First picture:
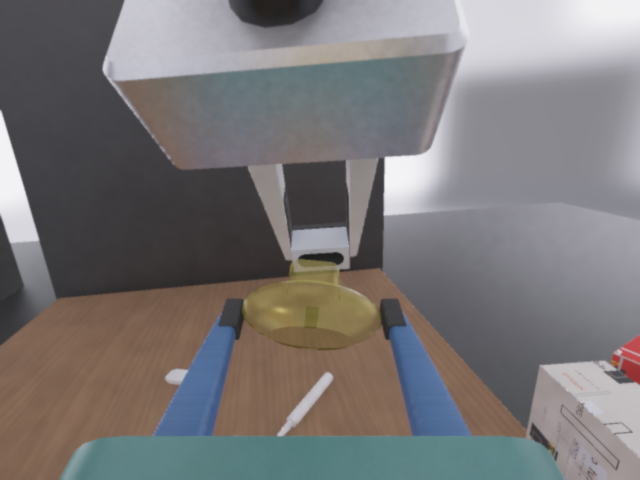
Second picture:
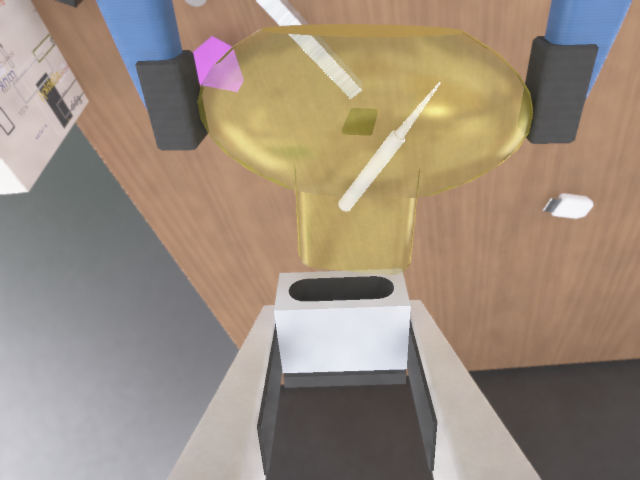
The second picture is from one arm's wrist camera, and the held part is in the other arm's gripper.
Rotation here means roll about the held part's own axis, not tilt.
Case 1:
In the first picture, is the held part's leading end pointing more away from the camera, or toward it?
Away

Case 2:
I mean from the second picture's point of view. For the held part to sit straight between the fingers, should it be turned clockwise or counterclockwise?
Counterclockwise

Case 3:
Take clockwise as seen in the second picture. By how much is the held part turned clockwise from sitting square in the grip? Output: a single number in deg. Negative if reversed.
+5

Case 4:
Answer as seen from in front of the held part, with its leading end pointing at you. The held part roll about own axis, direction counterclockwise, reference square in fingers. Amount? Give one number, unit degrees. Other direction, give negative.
+5
